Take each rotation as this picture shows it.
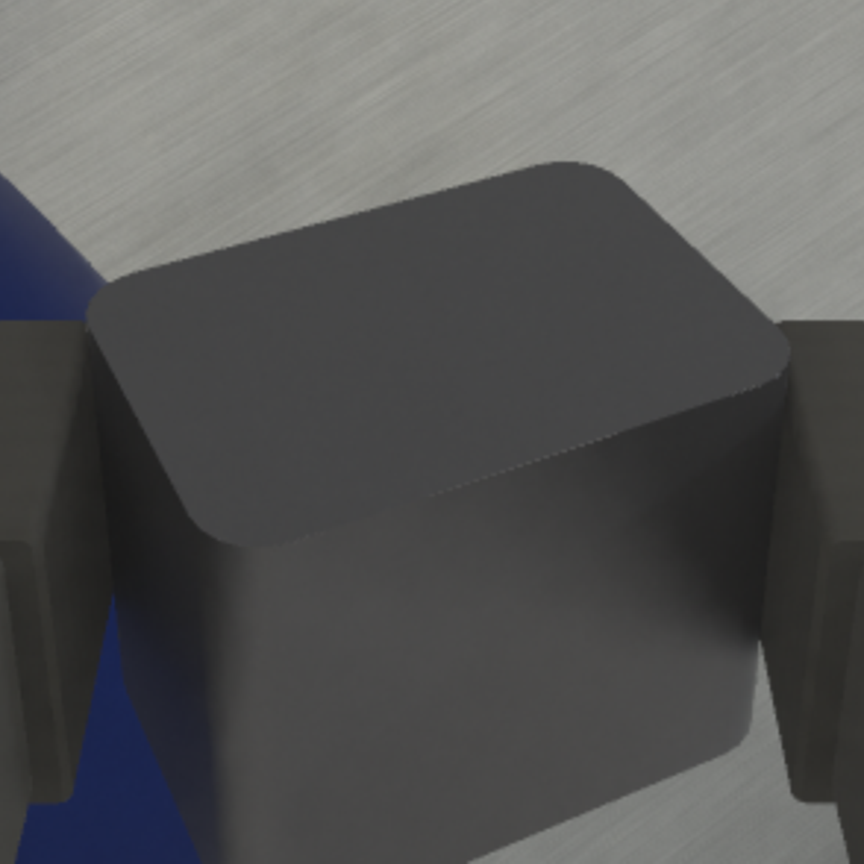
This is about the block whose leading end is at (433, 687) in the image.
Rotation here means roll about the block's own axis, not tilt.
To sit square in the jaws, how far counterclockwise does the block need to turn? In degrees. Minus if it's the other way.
-25.9
